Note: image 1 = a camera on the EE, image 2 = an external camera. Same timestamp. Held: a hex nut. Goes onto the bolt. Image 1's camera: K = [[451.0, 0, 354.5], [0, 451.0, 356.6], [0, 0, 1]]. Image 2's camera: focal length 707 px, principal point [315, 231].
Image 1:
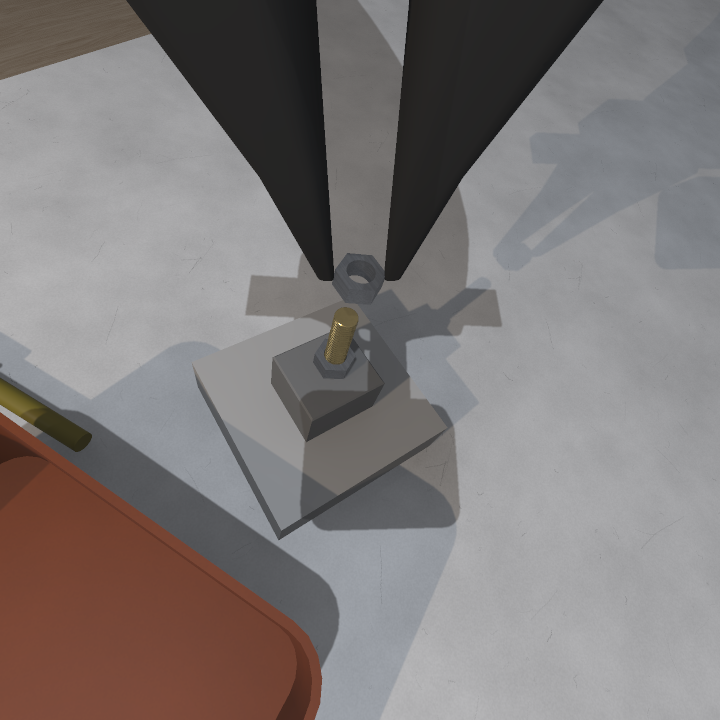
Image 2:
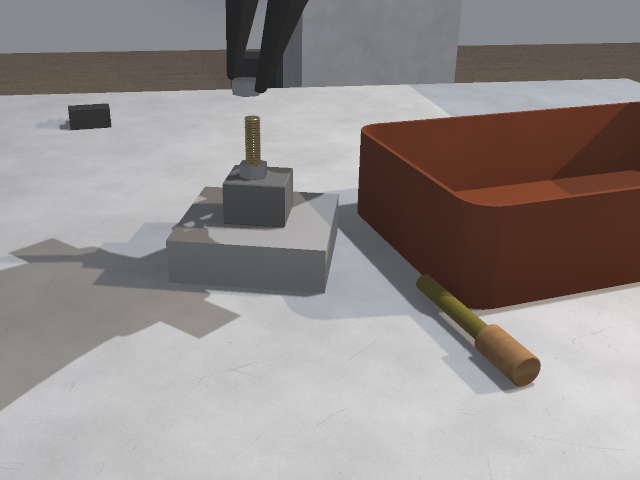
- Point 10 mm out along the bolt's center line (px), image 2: [251, 97]
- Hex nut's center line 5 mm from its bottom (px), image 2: [246, 83]
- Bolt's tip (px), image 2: [252, 117]
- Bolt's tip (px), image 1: [346, 316]
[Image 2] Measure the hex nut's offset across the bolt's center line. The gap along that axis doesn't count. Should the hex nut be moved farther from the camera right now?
Yes
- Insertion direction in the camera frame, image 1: [-0.19, 0.49, 0.85]
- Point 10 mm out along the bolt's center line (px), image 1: [352, 297]
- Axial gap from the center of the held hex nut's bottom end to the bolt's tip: 12.1 mm
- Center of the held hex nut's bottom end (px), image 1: [356, 286]
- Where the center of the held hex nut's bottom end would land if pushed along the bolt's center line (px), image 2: [247, 118]
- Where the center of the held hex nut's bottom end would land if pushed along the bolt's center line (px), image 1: [349, 310]
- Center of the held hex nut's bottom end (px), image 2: [246, 93]
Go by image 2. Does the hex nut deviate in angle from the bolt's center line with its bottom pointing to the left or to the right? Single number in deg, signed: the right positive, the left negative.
0
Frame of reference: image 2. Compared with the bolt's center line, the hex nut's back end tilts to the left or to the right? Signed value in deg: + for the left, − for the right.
0
